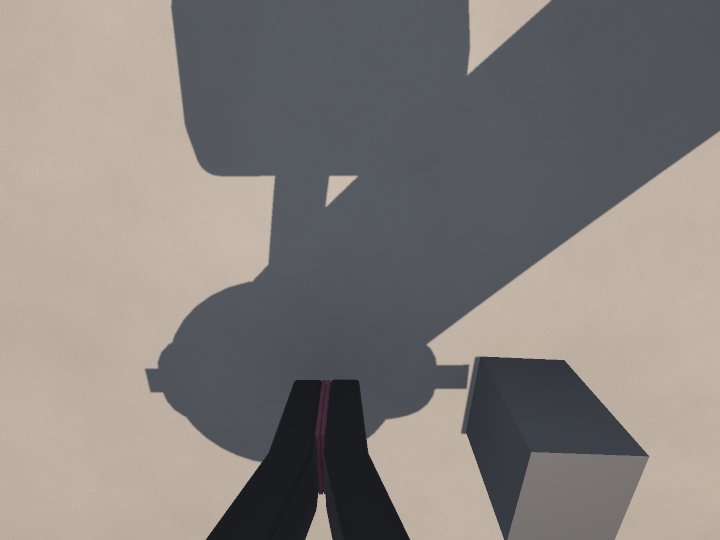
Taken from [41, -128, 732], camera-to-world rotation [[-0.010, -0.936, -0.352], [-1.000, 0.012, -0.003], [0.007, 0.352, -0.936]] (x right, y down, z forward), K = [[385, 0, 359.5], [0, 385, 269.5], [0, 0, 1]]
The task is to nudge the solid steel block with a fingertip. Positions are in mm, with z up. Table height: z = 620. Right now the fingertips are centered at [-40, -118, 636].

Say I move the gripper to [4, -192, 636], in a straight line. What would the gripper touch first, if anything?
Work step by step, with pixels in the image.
Path of the gripper's tip: [327, 407] to [597, 269]
Height above the table: 16 mm to 16 mm
Nothing is in the way.
Answer: Nothing

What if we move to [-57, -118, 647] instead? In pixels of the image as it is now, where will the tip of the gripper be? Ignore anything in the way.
[327, 478]

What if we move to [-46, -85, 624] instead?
[235, 397]

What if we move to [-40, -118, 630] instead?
[328, 395]
